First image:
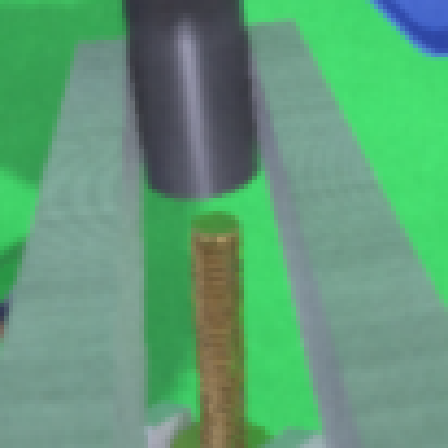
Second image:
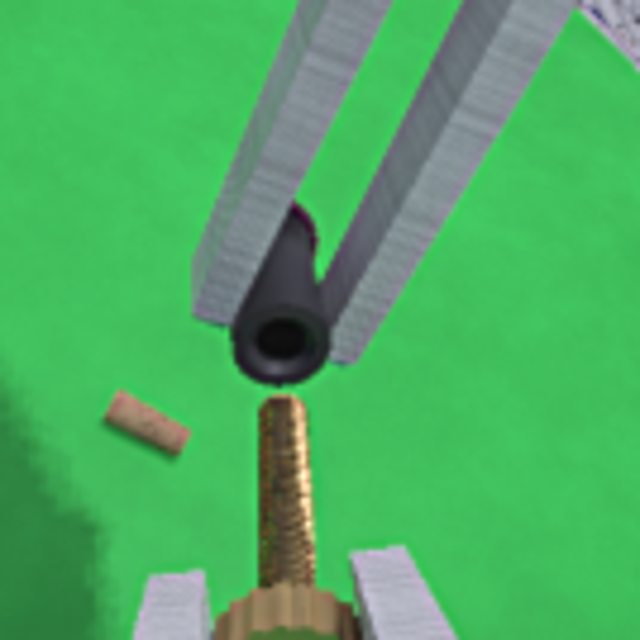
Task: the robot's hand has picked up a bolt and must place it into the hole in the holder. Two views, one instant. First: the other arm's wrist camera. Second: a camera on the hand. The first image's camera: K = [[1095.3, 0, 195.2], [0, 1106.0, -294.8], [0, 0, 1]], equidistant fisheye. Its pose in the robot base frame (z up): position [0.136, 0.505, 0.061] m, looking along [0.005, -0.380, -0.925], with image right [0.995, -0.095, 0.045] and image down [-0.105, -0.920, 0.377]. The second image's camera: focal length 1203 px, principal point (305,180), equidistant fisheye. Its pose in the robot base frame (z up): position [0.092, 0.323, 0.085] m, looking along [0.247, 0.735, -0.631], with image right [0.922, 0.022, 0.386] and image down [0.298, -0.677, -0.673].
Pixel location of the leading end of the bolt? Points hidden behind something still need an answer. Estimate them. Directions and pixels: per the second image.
(282,411)
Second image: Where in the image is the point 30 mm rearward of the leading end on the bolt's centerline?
(287,589)
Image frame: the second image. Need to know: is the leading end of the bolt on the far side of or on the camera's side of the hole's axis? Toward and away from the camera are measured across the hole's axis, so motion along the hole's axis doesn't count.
Far side
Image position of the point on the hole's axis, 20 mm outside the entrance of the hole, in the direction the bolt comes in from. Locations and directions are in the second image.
(297,445)
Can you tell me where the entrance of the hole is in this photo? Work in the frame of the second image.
(281,346)
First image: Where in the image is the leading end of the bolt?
(215,223)
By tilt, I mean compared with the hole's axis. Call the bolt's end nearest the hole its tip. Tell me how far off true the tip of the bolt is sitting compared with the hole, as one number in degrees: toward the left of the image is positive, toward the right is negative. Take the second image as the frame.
-4.2°
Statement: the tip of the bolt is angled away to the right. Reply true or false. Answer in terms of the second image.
true
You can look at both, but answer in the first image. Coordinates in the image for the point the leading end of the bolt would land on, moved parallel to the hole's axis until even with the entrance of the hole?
(208,156)
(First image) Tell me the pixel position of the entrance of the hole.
(202,171)
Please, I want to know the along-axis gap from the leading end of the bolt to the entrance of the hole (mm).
9 mm
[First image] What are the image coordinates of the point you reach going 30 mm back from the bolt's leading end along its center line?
(222,416)
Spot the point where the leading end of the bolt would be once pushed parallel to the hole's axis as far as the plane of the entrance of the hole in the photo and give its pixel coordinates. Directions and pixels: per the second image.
(276,370)
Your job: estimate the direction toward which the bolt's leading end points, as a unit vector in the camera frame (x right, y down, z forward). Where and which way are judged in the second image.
[-0.03, -0.43, 0.90]
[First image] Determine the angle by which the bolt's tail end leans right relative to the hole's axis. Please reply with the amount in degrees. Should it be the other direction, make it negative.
-3.8
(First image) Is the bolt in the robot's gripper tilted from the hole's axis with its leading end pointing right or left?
Right
